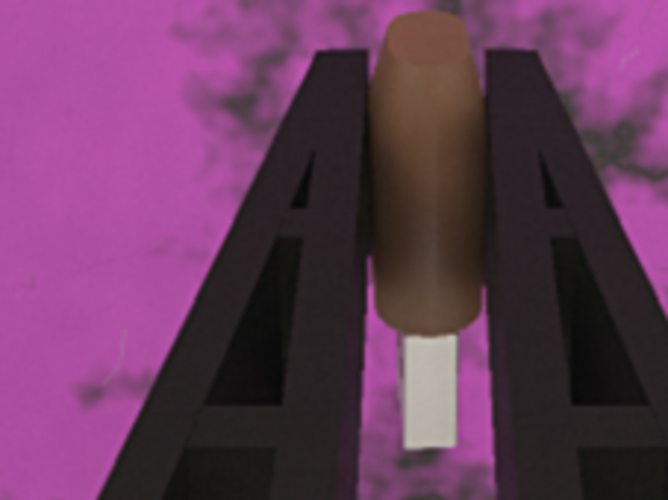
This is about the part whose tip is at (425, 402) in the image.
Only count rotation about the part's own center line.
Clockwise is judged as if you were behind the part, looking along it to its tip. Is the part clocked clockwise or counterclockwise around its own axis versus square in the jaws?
counterclockwise

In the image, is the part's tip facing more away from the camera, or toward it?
away
